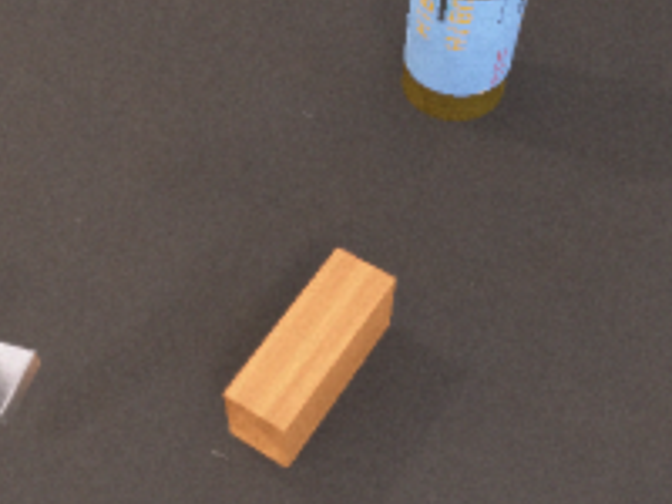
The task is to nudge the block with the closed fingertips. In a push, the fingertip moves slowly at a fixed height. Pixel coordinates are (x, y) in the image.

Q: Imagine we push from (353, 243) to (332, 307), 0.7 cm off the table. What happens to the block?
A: It slides along with almost no turn.
